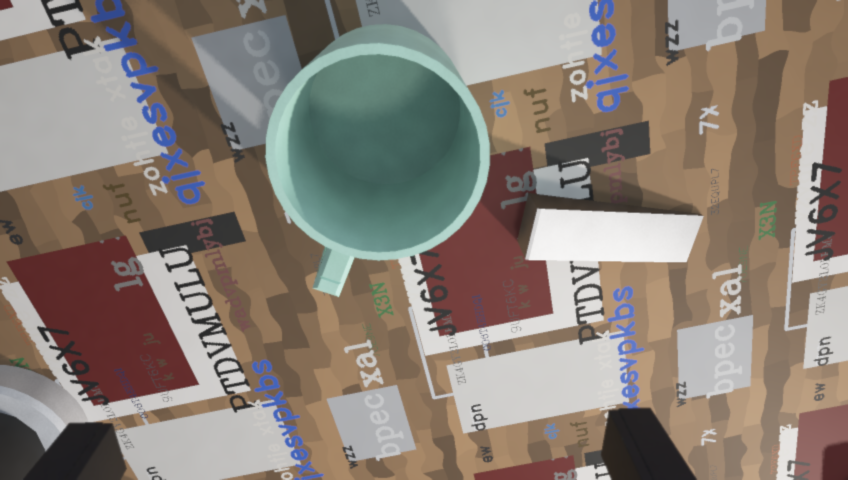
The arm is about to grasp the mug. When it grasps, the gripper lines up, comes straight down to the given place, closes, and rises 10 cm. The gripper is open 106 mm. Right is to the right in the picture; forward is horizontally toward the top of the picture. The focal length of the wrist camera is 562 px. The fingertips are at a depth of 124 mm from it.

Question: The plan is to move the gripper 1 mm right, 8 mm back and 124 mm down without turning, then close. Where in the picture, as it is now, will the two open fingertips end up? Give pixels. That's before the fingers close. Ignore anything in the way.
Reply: [261, 238] and [510, 234]

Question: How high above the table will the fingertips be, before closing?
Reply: 65 mm

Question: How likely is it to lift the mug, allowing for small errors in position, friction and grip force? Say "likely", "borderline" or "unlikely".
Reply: likely
